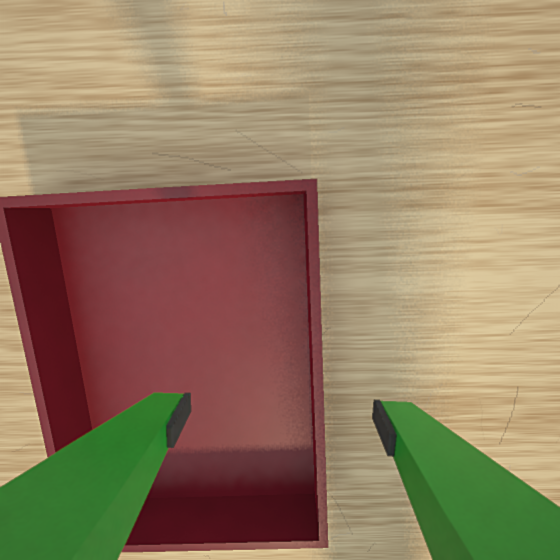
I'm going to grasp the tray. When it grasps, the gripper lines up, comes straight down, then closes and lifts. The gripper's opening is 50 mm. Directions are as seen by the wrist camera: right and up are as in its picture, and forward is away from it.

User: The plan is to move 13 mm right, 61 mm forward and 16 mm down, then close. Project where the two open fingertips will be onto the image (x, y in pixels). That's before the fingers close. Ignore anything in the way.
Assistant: (255, 389) and (364, 393)

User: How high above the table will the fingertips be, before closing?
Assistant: 14 mm

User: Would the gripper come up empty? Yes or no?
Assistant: No

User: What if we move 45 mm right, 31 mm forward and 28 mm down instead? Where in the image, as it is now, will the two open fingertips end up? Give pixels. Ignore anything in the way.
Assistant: (333, 445) and (470, 451)

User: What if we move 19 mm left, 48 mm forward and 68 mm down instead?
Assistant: (175, 521) and (294, 526)
